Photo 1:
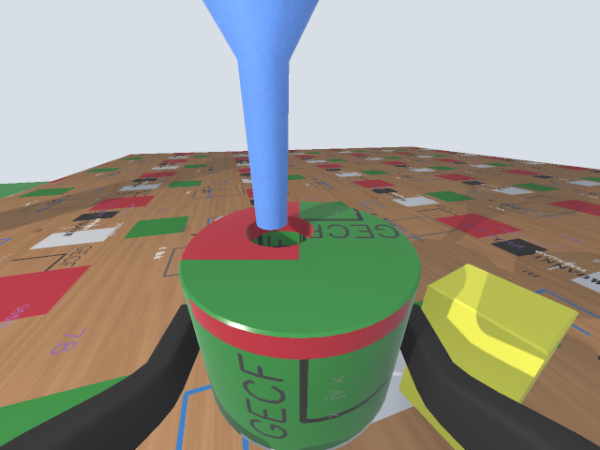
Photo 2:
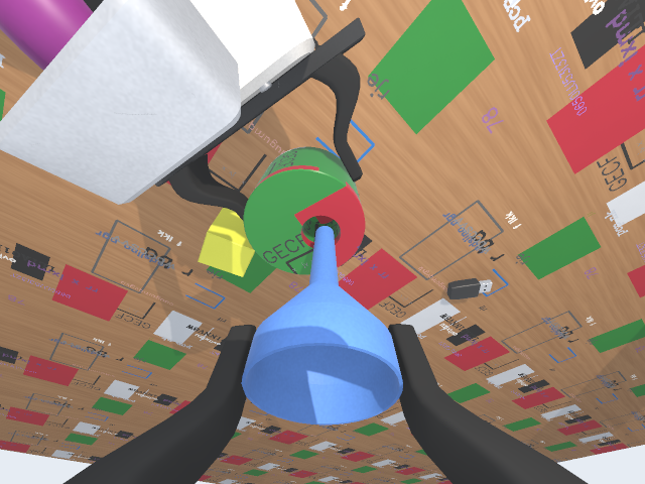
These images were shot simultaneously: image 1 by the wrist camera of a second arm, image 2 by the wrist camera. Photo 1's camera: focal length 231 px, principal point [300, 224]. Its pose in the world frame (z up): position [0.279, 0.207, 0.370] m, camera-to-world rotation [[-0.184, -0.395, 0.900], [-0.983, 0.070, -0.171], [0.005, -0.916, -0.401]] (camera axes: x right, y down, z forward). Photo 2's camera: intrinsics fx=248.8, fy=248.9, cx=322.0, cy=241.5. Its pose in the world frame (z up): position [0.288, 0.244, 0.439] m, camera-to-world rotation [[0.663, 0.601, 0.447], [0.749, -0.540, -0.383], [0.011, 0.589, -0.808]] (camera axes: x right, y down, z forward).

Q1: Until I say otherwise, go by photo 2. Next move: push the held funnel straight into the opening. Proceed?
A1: Yes. It's lined up and straight, so guide it straight in.

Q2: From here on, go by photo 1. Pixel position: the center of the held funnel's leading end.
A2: [272, 222]

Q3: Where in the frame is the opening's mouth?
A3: [279, 229]

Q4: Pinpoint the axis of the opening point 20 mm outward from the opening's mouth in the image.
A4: [276, 153]

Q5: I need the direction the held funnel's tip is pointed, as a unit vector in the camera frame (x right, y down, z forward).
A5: [-0.01, 0.90, 0.45]

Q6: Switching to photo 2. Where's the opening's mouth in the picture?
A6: [320, 233]

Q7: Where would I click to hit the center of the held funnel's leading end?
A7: [324, 233]

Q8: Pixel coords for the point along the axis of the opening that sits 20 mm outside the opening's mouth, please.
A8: [320, 259]

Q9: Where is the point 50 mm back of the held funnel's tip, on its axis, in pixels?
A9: [323, 325]

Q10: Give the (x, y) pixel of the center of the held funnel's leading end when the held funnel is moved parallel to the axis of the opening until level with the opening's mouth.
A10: [324, 231]

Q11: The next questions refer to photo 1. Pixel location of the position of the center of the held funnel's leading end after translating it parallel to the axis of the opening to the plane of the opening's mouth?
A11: [272, 229]
